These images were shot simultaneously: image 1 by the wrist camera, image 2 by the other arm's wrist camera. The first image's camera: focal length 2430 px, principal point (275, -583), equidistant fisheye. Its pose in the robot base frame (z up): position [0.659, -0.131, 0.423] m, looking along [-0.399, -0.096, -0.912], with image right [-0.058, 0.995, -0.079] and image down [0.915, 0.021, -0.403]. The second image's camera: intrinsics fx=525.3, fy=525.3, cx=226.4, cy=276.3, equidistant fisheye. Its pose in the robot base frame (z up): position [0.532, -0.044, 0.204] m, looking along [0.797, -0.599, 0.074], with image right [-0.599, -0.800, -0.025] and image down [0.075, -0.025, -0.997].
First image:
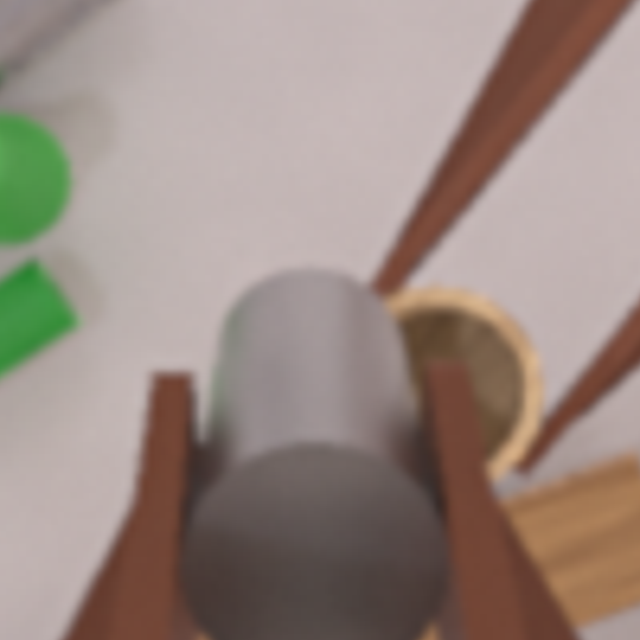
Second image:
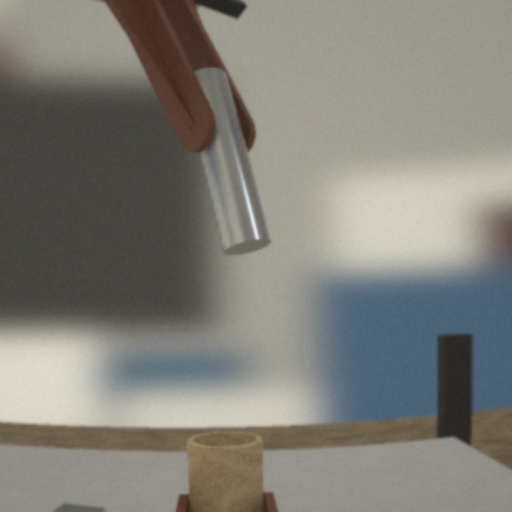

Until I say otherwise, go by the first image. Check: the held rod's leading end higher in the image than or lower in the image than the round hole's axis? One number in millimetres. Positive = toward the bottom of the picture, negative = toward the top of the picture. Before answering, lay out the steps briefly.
Tip at (309, 357), round hole at (434, 392)
Gap along the axis ≈ 57.2 mm
Pushed straight in, it lands at (350, 367)
Its miss has a component of 25.6 px toward the top of the picture
Scale that way ≈ 9.51 px/mm
Offset = 25.6 / 9.51 = 2.7 mm
Final answer: -2.7
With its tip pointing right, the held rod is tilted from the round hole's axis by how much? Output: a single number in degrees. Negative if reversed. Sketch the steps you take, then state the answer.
Tip at (309, 357)
50 mm back along its center line: (313, 517)
If it were straight, that would be at (247, 340)
The difference has a component of 64.1 px right
At about 16.71 px/mm, that's 64.1 / 16.71 = 3.8 mm
Its tail end leans asin(3.8 / 50) = 4° that way, so its tip points left
Final answer: -4
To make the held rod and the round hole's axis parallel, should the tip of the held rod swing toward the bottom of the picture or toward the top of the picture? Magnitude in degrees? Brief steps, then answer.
Tip at (309, 357)
50 mm back along its center line: (313, 517)
If it were straight, that would be at (247, 340)
The difference has a component of 177.4 px toward the bottom of the picture
At about 16.29 px/mm, that's 177.4 / 16.29 = 10.9 mm
Its tail end leans asin(10.9 / 50) = 13° that way, so its tip points toward the top of the picture
Final answer: Down, 13°
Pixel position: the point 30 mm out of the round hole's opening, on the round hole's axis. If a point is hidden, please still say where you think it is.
(426, 390)
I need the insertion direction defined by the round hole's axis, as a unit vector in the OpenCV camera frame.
[0.09, 0.39, 0.91]
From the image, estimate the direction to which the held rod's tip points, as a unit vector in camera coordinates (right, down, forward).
[0.01, 0.19, 0.98]
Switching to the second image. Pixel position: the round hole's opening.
(224, 438)
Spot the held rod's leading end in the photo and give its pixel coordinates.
(247, 247)
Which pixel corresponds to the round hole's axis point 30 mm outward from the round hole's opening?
(222, 338)
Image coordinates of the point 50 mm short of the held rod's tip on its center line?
(212, 106)
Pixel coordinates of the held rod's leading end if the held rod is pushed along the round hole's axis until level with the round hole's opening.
(252, 435)
